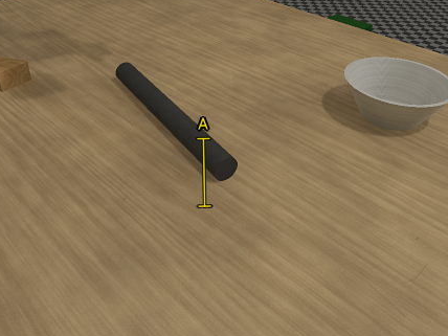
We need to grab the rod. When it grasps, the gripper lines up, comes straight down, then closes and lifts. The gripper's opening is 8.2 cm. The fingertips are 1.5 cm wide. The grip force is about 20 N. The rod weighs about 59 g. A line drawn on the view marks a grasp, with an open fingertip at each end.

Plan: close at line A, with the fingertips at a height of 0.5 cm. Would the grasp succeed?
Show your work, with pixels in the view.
Open fingertips: [203, 138] and [204, 206]
Way in: a finger hits the rod at [194, 123].
Answer: No
